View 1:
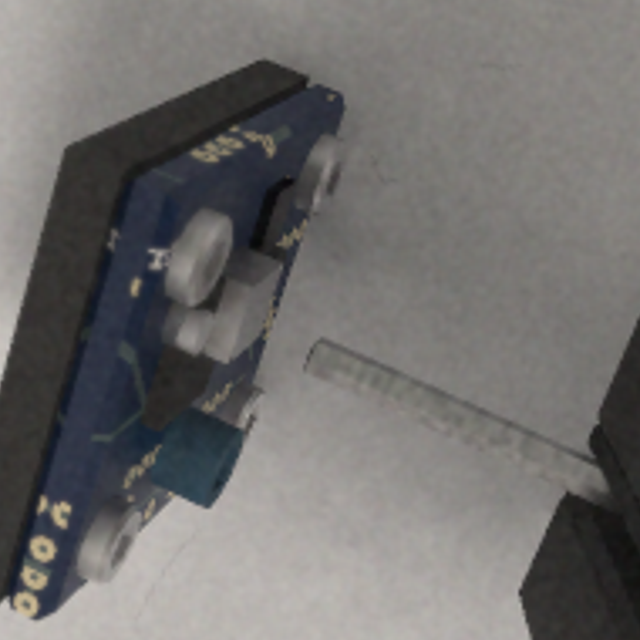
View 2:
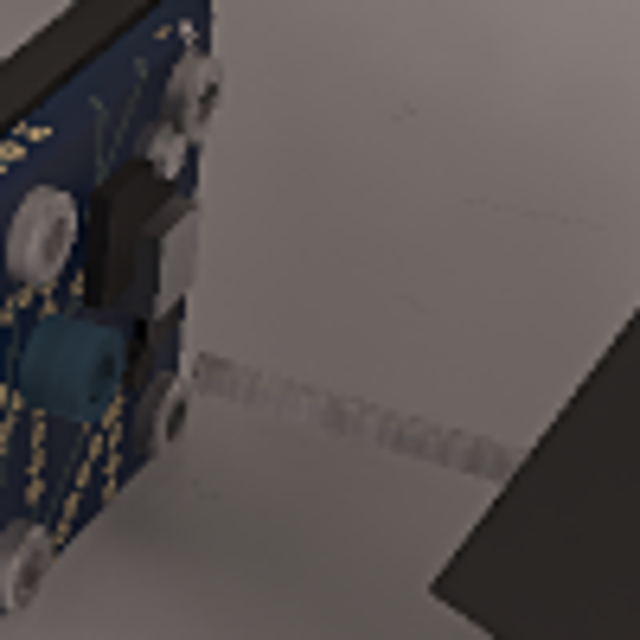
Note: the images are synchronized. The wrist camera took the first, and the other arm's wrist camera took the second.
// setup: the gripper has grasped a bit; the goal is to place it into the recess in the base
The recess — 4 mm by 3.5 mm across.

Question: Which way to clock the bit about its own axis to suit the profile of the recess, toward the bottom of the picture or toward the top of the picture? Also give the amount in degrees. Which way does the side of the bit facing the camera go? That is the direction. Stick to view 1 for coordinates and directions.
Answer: Hard to tell from this view: probably between 23 degrees up and 11 degrees down. I'd look again from closer, or from another side.
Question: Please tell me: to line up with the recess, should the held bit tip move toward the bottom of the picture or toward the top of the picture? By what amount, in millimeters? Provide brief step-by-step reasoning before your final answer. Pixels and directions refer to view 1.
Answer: Tip at (312,353), recess at (224,469)
Gap along the axis ≈ 2.6 mm
Pushed straight in, it lands at (281,340)
Its miss has a component of 141.2 px toward the top of the picture
Scale that way ≈ 12.97 px/mm
Offset = 141.2 / 12.97 = 10.9 mm
So: down, 10.9 mm
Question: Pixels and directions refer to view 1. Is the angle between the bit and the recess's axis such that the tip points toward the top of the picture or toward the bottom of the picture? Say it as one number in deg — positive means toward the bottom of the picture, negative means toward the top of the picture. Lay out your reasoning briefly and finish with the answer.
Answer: Tip at (312,353)
20 mm back along its center line: (550,461)
If it were straight, that would be at (550,461)
The difference has a component of 0.0 px toward the bottom of the picture
At about 13.37 px/mm, that's 0.0 / 13.37 = 0.0 mm
Its tail end leans asin(0.0 / 20) = 0° that way
So: 0
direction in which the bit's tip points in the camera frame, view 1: [-0.87, -0.40, 0.28]
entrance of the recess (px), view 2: (103,378)
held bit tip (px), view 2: (198,371)
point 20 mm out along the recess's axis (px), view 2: (388,467)
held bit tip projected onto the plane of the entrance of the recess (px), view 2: (163,360)
